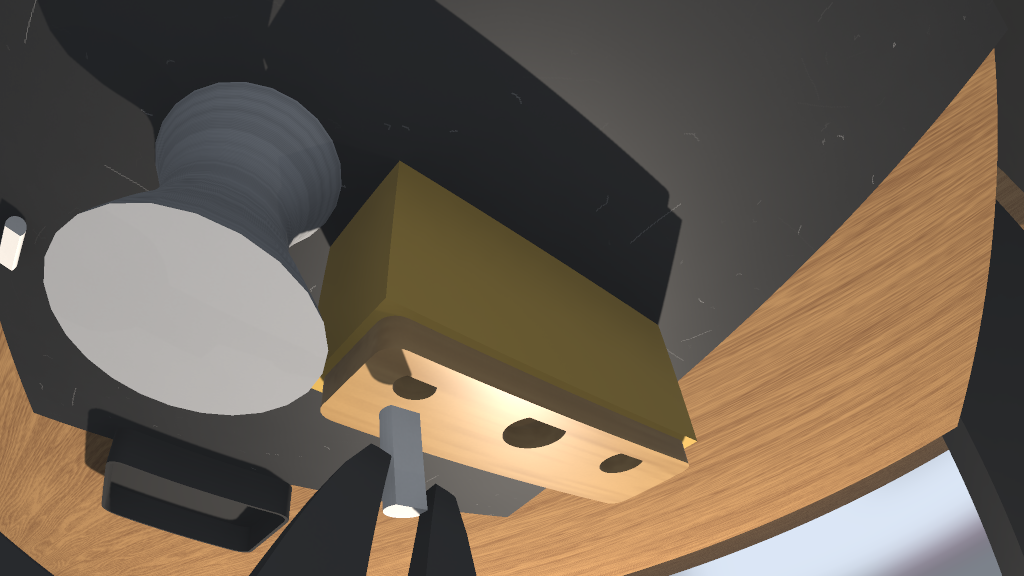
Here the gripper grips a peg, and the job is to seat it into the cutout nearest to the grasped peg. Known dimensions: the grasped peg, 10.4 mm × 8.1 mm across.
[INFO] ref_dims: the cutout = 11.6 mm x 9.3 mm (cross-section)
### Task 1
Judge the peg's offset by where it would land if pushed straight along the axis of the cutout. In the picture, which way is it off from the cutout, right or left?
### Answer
left
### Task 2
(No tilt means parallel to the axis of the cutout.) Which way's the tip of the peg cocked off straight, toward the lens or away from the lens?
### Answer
Toward
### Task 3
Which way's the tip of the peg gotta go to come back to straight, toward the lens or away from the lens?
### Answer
Away
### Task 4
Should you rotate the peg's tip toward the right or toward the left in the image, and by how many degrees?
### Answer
Toward the right, 4°
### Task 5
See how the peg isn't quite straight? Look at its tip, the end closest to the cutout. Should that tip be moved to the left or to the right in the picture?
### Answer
Right
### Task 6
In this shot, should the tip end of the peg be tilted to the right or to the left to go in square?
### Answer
It should be tilted to the right.
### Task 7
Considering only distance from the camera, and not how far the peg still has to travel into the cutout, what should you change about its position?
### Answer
Move it closer to the camera
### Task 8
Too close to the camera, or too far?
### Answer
Too far.
